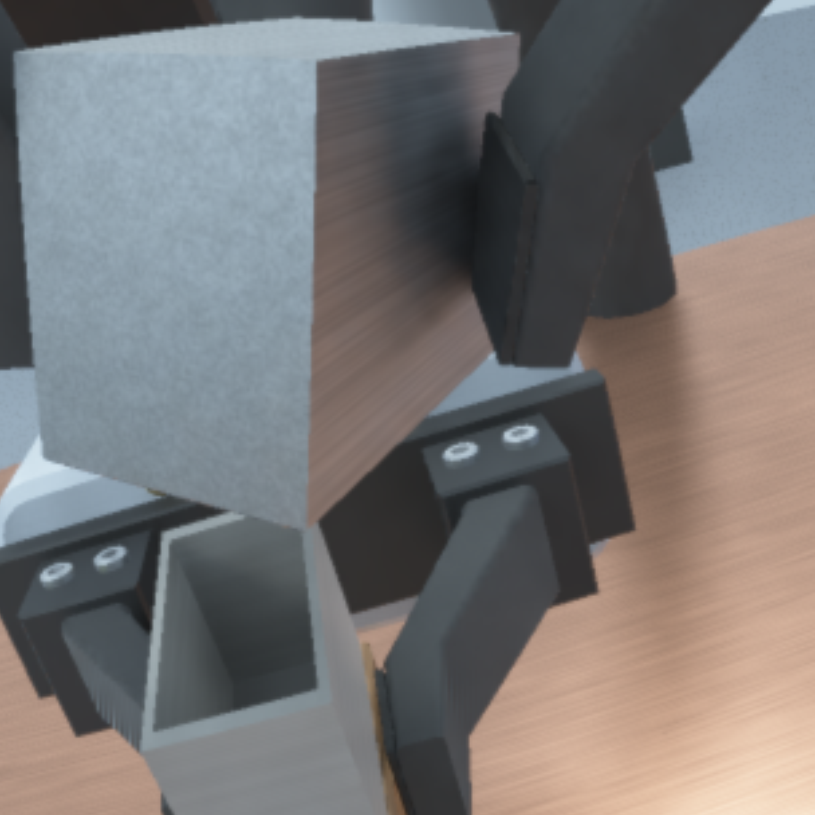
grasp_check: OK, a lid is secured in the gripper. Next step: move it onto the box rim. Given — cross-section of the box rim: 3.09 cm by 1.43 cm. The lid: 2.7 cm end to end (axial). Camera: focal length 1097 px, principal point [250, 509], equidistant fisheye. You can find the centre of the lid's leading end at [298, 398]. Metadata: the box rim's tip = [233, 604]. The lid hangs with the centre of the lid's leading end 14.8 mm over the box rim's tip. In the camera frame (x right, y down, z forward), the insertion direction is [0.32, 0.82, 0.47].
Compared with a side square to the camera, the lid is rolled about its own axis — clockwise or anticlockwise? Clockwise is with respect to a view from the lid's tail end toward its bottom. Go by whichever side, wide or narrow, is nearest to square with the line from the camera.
Clockwise
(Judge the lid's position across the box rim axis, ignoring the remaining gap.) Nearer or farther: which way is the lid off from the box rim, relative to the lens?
Farther
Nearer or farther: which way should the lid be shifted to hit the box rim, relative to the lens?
Nearer
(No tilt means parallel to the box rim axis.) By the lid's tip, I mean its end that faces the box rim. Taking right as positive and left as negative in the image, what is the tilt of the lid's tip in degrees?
-18.4°
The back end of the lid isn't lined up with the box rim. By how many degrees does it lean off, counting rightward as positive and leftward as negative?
+18.4°
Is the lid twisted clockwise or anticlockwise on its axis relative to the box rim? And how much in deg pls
30.3° clockwise
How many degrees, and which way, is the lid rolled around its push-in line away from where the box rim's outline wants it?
30.3° clockwise.
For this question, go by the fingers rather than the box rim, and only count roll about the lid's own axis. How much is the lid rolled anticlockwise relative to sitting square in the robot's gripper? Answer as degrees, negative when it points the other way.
-30.3
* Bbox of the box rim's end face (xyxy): [140, 489, 331, 752]
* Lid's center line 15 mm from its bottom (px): [301, 206]
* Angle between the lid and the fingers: 11.8°
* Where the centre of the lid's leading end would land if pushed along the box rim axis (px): [350, 553]
